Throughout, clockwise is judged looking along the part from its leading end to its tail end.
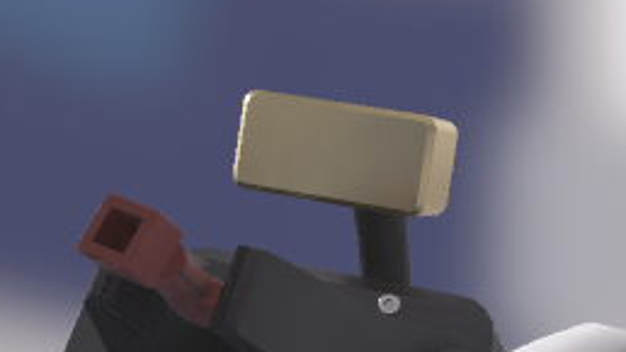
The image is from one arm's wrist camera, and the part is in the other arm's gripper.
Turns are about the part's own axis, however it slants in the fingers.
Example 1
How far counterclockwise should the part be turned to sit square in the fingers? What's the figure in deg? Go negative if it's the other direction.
+10
